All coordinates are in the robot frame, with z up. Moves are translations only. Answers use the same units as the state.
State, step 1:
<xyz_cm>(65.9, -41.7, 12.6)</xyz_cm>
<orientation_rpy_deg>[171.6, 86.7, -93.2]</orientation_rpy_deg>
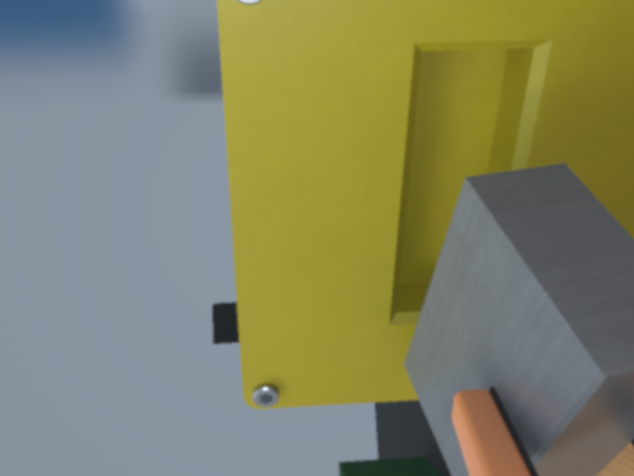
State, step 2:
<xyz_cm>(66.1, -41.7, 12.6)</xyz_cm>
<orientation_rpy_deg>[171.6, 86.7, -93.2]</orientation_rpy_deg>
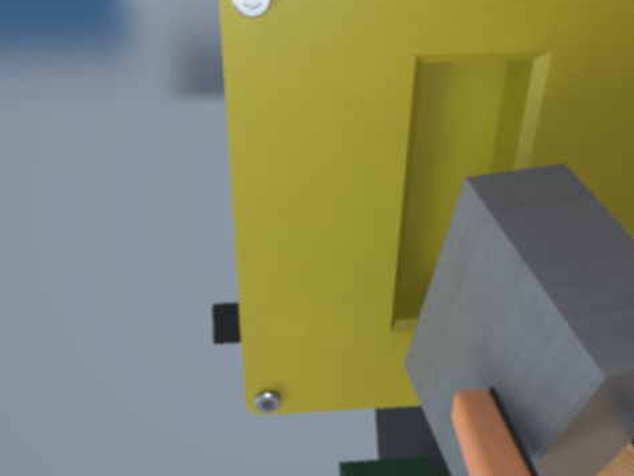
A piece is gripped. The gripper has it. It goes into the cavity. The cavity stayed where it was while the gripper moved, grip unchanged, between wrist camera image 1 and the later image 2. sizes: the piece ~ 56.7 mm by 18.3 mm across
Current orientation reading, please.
[171.6, 86.7, -93.2]

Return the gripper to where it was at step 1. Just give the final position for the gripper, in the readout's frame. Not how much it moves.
(65.9, -41.7, 12.6)
